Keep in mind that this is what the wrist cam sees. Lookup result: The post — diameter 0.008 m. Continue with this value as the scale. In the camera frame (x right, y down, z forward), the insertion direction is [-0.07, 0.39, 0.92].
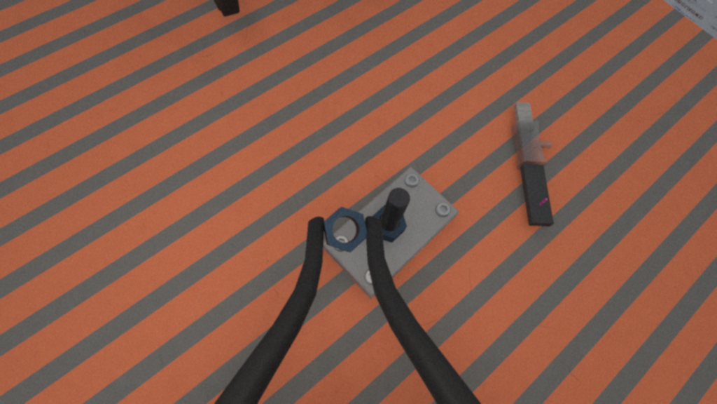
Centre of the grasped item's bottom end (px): (343,229)
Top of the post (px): (399,197)
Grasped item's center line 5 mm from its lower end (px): (345,229)
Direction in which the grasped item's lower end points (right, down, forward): [-0.16, 0.10, 0.98]
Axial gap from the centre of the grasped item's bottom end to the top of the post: 2.2 mm
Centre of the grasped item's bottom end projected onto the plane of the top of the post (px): (343,232)
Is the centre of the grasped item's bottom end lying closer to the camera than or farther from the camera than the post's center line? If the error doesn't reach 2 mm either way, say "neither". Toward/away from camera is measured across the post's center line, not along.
Closer
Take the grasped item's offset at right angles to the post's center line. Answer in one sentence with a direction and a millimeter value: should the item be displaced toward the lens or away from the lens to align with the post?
It should be displaced 18.1 mm away from the lens.
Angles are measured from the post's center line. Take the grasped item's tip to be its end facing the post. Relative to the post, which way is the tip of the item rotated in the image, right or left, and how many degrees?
Left, 10 degrees
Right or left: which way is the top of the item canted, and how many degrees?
Right, 10 degrees
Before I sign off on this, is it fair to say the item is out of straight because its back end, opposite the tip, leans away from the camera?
No
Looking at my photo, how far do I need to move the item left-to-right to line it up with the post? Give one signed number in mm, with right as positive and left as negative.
+15.4 mm
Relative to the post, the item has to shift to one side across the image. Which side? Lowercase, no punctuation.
right
